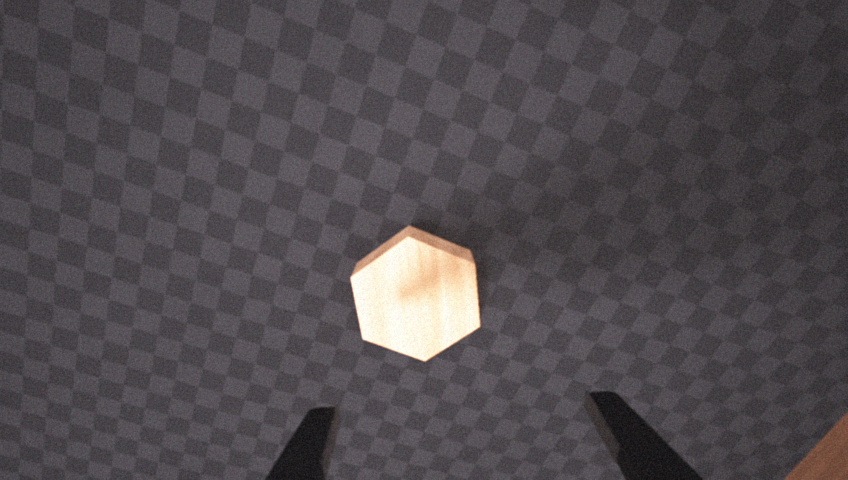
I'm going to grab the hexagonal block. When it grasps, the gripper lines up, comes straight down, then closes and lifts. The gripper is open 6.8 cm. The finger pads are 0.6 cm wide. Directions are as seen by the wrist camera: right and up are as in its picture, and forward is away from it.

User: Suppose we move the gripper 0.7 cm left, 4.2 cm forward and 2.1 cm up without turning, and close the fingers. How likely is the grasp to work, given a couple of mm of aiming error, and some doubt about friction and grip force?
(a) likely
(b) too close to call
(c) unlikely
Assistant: c

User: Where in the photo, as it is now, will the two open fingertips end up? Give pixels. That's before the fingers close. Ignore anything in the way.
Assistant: [347, 308] and [521, 298]
